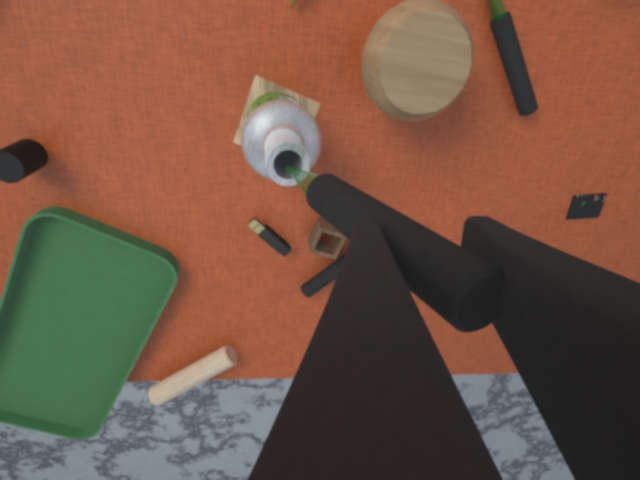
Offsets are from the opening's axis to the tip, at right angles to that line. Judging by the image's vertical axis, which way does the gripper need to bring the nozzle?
Up

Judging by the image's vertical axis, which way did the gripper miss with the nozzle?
Down

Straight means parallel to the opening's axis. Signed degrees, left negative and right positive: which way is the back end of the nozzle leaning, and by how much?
+14.8°
